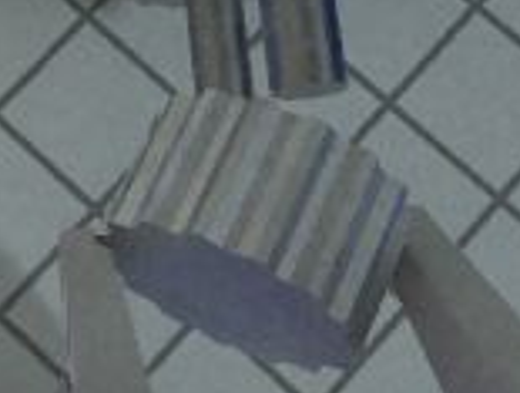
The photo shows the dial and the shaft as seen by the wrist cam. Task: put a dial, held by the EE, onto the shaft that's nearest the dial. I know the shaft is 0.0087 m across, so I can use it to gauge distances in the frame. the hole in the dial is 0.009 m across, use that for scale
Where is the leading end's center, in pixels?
[282, 168]

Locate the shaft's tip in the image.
[308, 91]

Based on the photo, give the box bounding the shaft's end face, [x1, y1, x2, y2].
[270, 81, 347, 100]

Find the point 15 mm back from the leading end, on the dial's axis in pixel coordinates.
[229, 283]

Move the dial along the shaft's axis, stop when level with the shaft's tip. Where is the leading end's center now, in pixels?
[272, 94]

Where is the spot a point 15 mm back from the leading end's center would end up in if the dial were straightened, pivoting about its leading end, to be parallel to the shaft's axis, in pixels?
[299, 303]

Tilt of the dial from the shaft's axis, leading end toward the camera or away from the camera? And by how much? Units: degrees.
away, 19°

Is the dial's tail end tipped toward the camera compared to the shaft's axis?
yes

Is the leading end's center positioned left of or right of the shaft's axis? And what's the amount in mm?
left, 4.0 mm

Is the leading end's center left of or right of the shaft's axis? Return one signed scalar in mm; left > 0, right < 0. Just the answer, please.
4.0

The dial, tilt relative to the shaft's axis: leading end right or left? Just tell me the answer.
right

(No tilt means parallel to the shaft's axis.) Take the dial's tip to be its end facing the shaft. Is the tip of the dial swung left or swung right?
It's swung right.
